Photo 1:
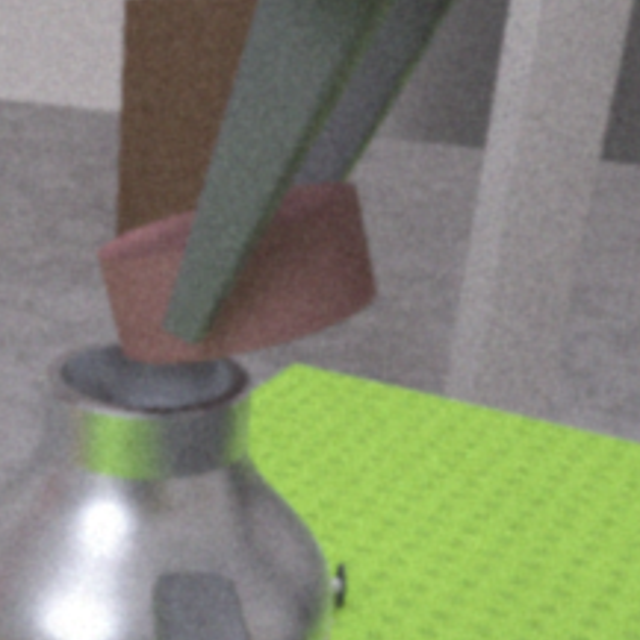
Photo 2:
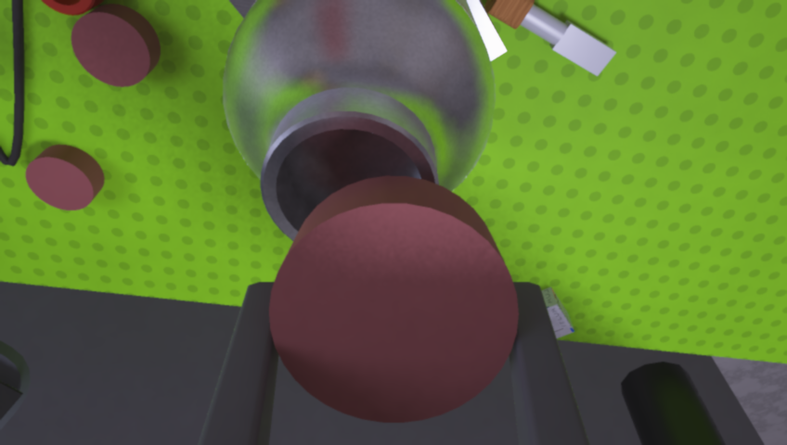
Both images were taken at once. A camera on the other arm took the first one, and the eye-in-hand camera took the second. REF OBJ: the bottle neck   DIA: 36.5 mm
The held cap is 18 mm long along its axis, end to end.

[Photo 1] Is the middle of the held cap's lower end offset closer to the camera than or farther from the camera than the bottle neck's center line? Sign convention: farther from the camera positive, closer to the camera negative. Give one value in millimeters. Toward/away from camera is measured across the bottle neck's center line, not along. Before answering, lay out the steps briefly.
Photo 1: leading end at (245, 320), bottle neck at (146, 373)
Photo 2: leading end at (394, 277), bottle neck at (350, 195)
Let g be the gap along the axis, d the offset away from photo 1's camera, and s the offset to the right in photo 1
s ≈ 16.3 mm
In photo 1 it looks 9.7 mm out along the axis: 0.93 g + 0.37 d - 0.02 s = 9.7
In photo 2 it looks 11.0 mm across the axis (right is positive): 0.88 d + 0.47 s = 11.0
Solving: g = 9.3 mm, d = 3.8 mm
Answer: 3.8
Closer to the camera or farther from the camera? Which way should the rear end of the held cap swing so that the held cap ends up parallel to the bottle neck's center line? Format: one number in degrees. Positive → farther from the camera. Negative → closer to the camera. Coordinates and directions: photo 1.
-6
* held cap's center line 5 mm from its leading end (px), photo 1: (239, 292)
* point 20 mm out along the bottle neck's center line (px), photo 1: (151, 263)
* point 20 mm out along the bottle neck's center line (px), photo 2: (342, 260)
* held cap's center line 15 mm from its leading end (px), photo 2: (393, 313)
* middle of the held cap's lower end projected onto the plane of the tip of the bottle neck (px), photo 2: (394, 248)
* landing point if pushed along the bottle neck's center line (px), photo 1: (241, 370)
